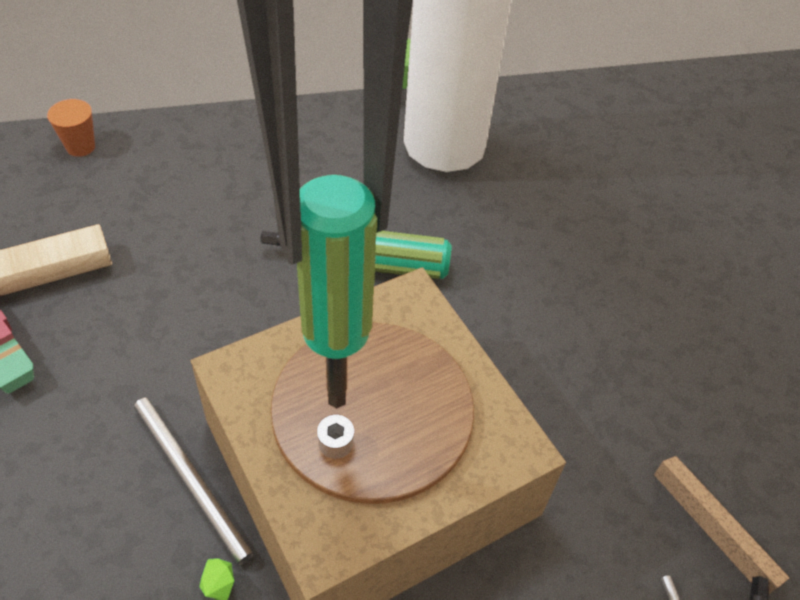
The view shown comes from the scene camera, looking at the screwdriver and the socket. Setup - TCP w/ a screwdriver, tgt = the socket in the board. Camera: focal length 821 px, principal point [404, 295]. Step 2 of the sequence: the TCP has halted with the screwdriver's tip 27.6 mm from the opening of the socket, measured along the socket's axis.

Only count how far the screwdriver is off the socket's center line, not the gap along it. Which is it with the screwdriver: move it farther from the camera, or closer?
Move it farther from the camera, 1.6 mm.
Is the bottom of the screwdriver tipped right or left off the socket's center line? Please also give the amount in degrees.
0 degrees
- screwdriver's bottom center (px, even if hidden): [337, 400]
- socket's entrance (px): [335, 431]
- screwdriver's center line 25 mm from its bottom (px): [336, 366]
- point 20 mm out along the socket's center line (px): [335, 407]
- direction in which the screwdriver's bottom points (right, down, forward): [-0.06, 0.62, 0.78]
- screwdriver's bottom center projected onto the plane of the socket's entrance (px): [337, 434]
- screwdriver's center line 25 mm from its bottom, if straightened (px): [336, 366]
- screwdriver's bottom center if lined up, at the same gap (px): [335, 397]
